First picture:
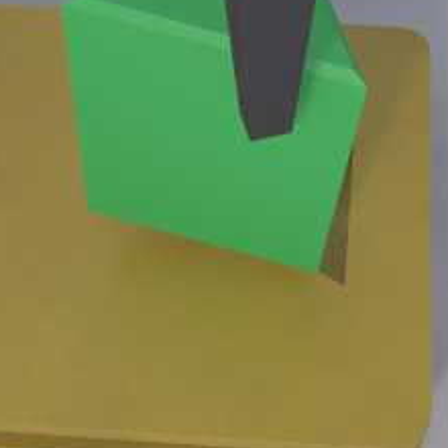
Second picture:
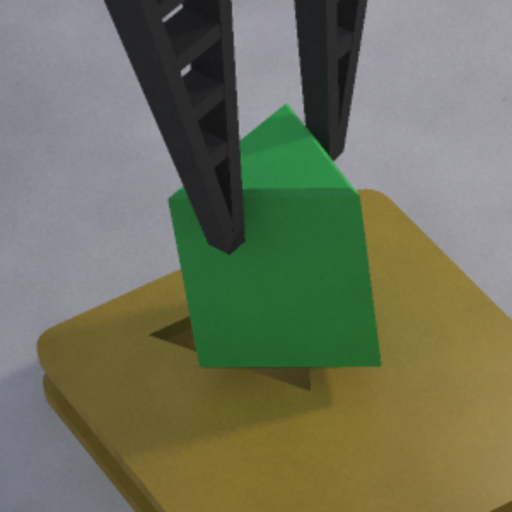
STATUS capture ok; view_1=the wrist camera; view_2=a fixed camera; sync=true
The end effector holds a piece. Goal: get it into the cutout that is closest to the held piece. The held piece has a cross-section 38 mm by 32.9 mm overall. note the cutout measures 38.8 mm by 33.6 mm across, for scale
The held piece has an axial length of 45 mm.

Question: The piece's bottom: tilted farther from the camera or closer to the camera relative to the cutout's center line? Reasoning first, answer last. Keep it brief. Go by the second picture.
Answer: If it were straight, the piece would be seen about 46° from end-on
It's seen about 52° from end-on
Its top leans 52 - 46 = 6° farther from the camera, so its bottom points closer to the camera
Answer: Closer
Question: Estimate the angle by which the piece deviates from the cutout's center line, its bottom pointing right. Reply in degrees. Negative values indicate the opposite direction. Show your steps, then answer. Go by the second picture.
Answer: Bottom at (298, 337)
30 mm back along its center line: (280, 220)
If it were straight, that would be at (290, 230)
The difference has a component of 9.5 px left
At about 5.0 px/mm, that's 9.5 / 5.0 = 1.9 mm
Its top leans asin(1.9 / 30) = 4° that way, so its bottom points right
Answer: 4
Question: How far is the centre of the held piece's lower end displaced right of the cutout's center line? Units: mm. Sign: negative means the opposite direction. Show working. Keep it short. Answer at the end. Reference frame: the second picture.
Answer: Bottom at (298, 337), cutout at (254, 328)
Gap along the axis ≈ 3.1 mm
Pushed straight in, it lands at (298, 348)
Its miss has a component of 42.8 px right
Scale that way ≈ 4.76 px/mm
Offset = 42.8 / 4.76 = 9.0 mm
Answer: 9.0
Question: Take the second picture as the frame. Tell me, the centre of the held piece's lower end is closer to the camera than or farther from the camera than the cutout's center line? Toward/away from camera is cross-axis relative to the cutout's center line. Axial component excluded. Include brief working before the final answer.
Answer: The second picture: bottom at (298, 337), cutout at (254, 328)
The first picture: bottom at (221, 193), cutout at (285, 186)
Let g be the gap along the axis, d the offset away from the second picture's camera, and s the offset to the right in the second picture
s ≈ 9.0 mm
In the second picture it looks -2.6 mm out along the axis: 0.72 g + 0.7 d - 0.01 s = -2.6
In the first picture it looks -0.8 mm out along the axis: 0.61 g - 0.45 d - 0.65 s = -0.8
Solving: g = 3.2 mm, d = -6.9 mm
Answer: Closer
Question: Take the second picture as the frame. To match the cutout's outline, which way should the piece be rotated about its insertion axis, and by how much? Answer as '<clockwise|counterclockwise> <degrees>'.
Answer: clockwise 21
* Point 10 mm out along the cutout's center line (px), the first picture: (284, 149)
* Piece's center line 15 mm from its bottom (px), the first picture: (226, 135)
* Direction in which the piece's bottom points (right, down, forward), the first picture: [-0.14, 0.53, 0.84]
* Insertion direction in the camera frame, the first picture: [-0.01, 0.54, 0.84]
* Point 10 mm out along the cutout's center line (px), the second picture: (251, 294)
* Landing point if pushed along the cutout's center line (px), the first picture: (223, 204)
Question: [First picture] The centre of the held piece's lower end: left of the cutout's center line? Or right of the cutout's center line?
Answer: Left
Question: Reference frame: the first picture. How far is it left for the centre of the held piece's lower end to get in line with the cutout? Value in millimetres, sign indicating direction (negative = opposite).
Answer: -10.9
